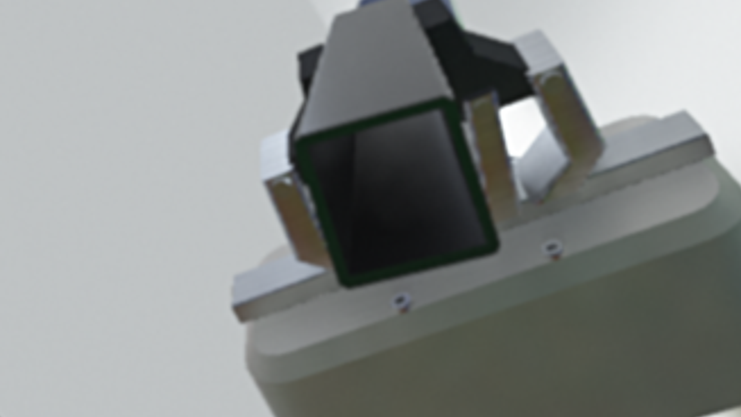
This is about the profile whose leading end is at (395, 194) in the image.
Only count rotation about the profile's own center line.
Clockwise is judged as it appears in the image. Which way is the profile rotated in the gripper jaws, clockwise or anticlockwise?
clockwise
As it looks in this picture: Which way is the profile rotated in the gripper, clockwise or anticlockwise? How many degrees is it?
clockwise, 6 degrees
